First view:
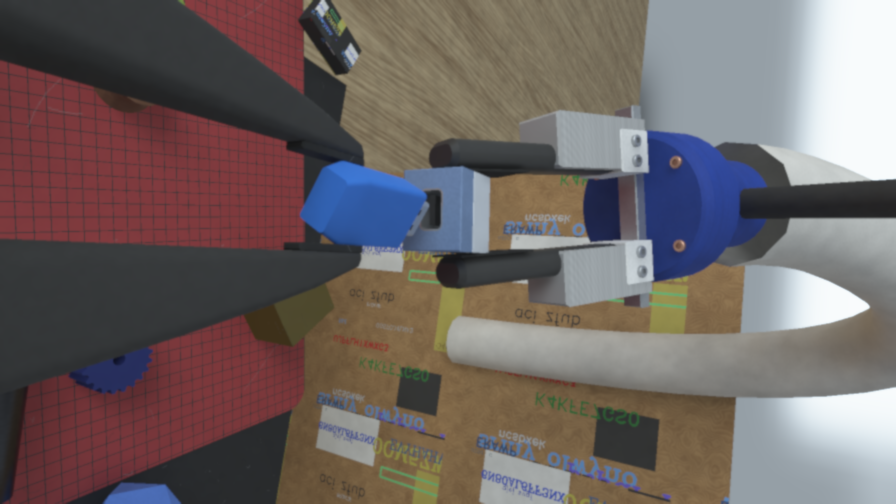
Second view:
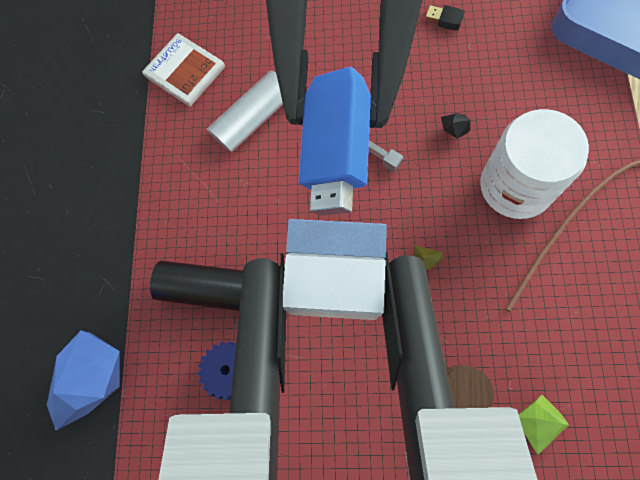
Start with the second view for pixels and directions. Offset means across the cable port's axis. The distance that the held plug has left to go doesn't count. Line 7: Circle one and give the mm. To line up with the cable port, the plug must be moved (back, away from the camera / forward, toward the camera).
Forward, toward the camera, 2.9 mm
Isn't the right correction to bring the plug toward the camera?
Yes
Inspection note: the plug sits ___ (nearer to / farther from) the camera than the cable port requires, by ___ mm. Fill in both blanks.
Farther from, 2.9 mm
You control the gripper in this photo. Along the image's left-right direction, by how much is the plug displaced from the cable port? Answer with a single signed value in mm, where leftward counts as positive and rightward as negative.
+2.3 mm
